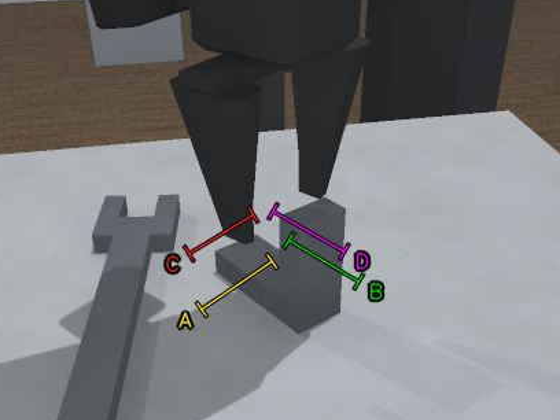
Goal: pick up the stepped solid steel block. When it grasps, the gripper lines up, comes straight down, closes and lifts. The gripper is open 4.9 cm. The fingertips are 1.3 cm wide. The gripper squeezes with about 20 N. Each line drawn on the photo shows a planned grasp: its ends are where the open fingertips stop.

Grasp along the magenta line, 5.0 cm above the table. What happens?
It's held firmly, and lifts cleanly.
